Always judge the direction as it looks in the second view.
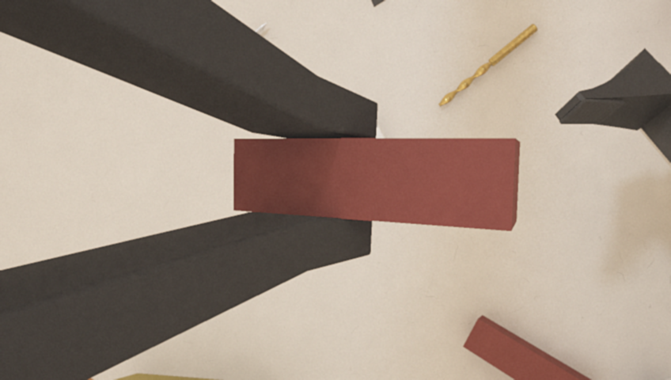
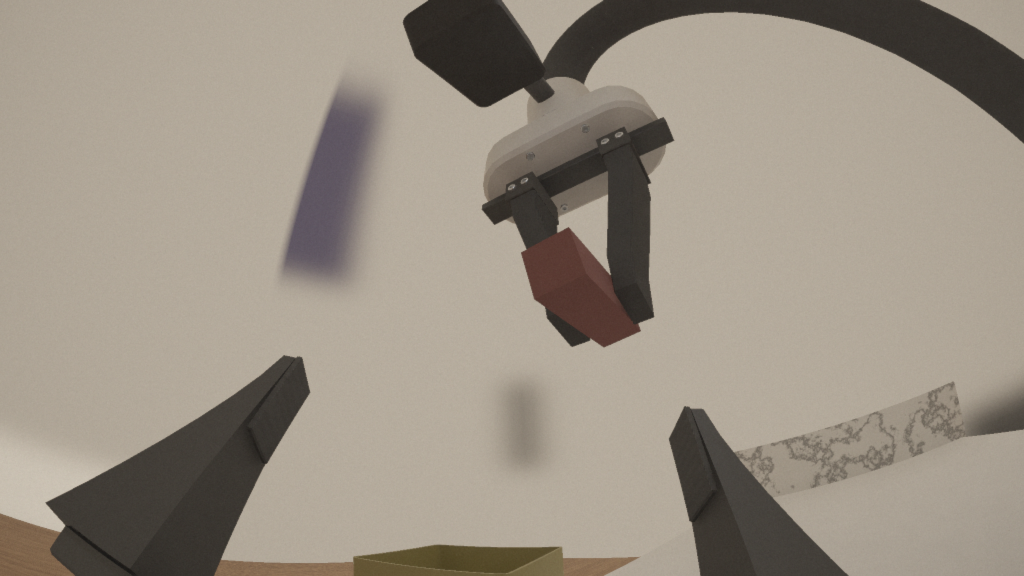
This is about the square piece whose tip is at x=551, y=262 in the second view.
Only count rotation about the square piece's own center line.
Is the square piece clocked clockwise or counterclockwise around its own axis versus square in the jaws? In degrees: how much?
counterclockwise, 4°

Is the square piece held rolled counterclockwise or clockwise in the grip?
counterclockwise
